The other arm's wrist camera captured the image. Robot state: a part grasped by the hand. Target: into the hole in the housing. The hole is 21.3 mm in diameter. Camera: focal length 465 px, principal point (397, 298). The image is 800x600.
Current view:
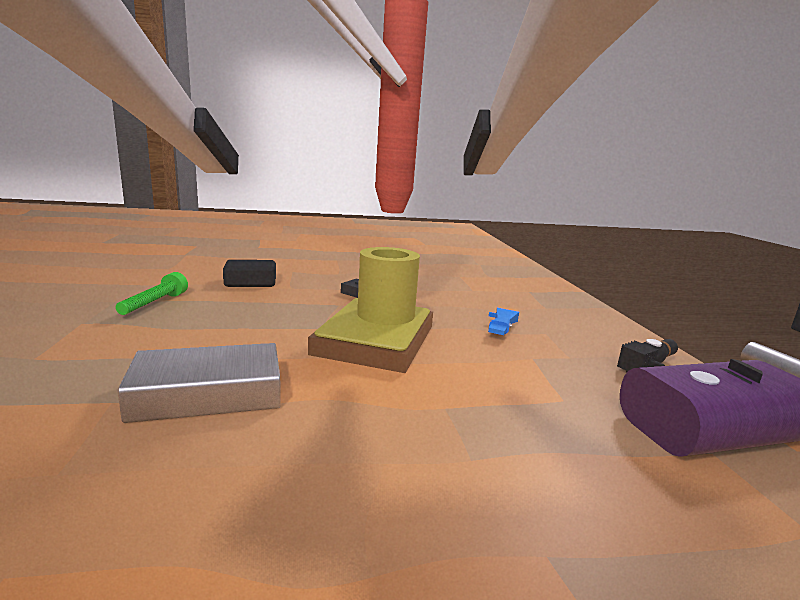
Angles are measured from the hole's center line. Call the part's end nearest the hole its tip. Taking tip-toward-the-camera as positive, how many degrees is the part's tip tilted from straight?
-2 degrees

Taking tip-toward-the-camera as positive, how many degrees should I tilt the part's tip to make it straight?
2 degrees

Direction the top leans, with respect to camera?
Toward the camera.
